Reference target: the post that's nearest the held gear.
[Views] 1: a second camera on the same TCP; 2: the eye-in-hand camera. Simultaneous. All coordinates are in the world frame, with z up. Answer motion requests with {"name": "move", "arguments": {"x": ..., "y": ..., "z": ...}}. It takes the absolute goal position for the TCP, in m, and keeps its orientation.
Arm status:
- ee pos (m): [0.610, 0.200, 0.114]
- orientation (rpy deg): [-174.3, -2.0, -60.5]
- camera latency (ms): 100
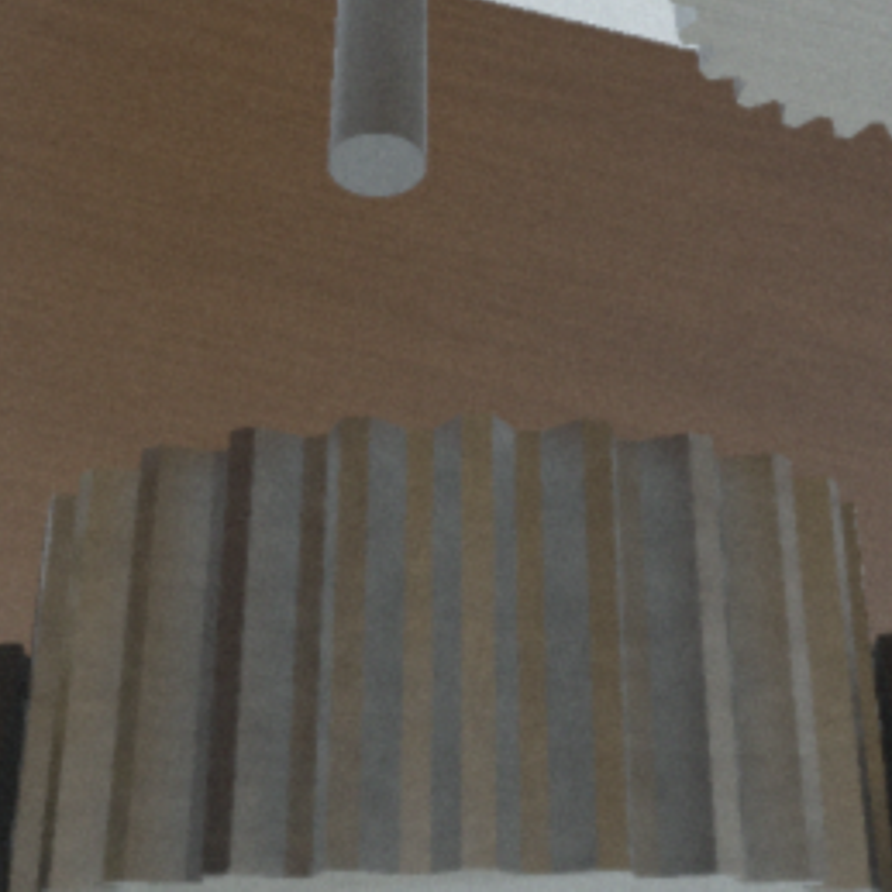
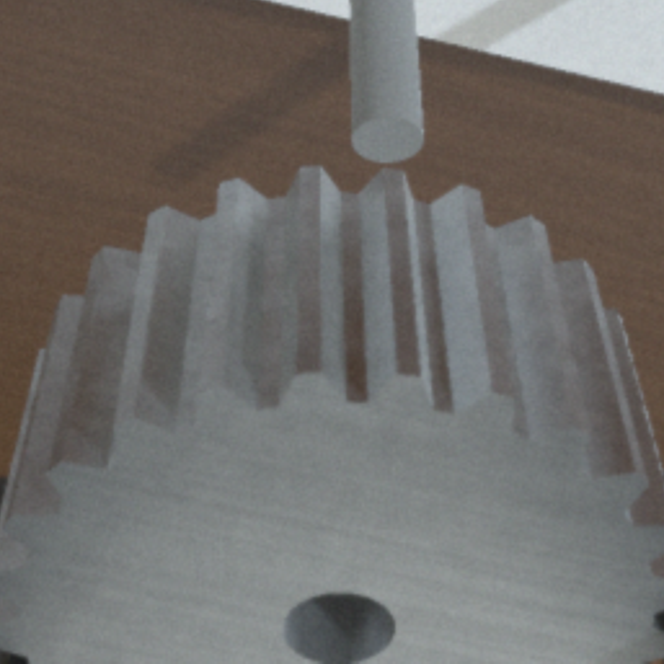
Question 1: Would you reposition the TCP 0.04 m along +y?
{"name": "move", "arguments": {"x": 0.610, "y": 0.240, "z": 0.114}}

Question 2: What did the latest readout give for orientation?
[-174.3, -2.0, -60.5]
